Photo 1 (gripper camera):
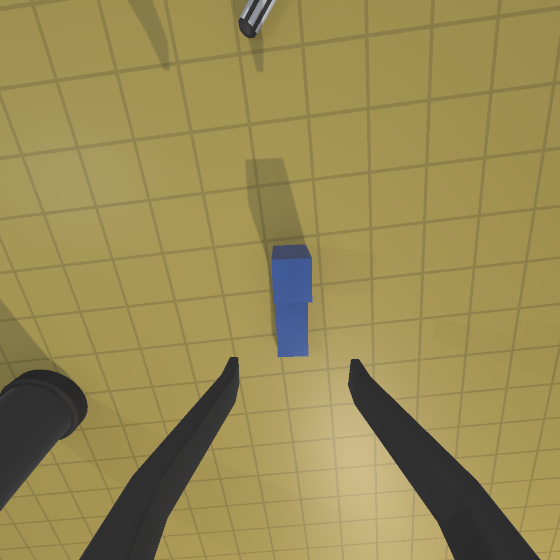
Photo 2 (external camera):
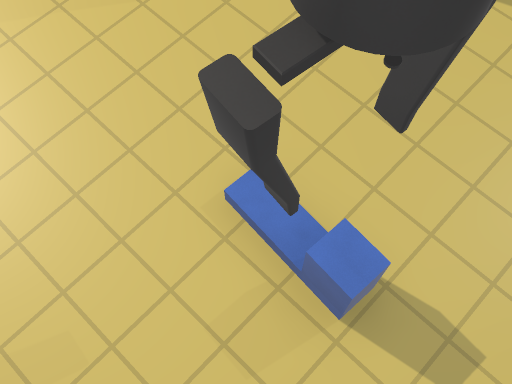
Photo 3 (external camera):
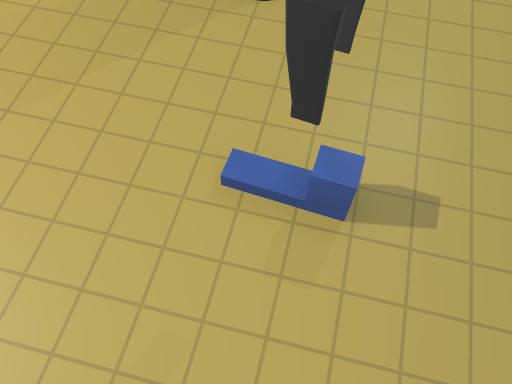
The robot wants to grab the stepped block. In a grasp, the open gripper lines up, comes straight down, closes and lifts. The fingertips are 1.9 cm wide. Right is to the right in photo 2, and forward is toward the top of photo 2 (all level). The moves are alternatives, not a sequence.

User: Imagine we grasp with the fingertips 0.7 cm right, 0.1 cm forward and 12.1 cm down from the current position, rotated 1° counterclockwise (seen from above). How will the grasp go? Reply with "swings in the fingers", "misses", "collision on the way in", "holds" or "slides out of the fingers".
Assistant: holds

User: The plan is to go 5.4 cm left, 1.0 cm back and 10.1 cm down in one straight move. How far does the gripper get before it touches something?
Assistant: All the way

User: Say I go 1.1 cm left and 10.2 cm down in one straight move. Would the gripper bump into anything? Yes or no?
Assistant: No

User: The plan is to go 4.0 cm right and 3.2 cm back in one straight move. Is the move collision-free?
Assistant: Yes

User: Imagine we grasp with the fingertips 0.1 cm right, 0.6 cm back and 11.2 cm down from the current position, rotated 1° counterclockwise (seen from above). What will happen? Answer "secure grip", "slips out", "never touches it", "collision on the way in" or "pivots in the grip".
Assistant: secure grip

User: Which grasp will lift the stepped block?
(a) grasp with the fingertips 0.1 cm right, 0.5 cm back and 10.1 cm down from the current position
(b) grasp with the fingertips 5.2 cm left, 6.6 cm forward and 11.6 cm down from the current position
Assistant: (a)

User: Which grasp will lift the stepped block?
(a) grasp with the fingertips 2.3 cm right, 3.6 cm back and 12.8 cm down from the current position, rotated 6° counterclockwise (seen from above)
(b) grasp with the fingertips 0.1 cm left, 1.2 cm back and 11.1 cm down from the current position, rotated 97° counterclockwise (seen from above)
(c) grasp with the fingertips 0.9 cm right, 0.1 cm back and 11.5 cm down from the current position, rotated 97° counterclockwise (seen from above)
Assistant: (a)

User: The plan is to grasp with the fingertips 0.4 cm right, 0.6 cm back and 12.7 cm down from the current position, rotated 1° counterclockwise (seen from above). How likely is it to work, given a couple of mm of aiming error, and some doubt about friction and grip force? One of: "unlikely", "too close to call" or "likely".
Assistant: likely

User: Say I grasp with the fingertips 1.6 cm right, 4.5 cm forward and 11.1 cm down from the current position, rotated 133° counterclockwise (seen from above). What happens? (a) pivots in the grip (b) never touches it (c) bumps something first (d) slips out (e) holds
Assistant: b

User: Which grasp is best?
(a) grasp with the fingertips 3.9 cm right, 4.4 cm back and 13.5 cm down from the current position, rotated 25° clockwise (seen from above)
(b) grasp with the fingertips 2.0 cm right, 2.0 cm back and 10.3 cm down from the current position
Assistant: (b)
